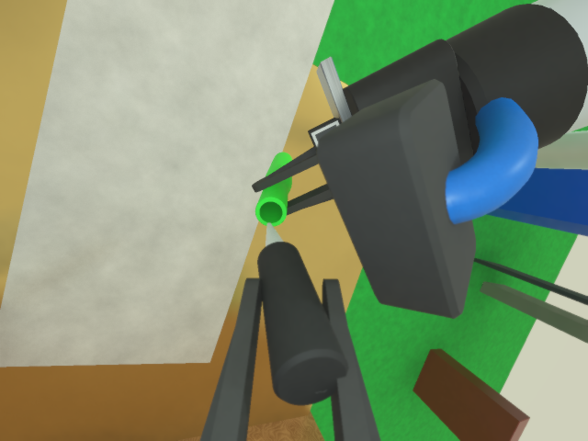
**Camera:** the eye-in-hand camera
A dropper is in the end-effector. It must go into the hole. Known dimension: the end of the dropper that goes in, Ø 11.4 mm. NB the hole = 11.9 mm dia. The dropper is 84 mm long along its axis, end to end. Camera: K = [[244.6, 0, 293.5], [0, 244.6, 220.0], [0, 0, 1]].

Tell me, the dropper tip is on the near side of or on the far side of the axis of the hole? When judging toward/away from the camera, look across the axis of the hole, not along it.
far side
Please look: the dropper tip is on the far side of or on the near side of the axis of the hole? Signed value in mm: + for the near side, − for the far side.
-6
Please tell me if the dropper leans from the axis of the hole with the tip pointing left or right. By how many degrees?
left, 11°
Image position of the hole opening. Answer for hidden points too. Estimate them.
[270, 212]
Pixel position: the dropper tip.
[269, 224]
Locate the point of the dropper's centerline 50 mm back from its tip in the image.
[285, 283]
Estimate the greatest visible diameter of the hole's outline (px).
23 px
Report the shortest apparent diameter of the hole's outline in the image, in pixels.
21 px
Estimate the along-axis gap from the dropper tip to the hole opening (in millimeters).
1 mm
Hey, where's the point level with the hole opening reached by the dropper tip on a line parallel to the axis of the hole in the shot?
[269, 223]
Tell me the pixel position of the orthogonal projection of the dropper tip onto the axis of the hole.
[270, 213]
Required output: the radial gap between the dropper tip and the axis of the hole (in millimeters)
6 mm
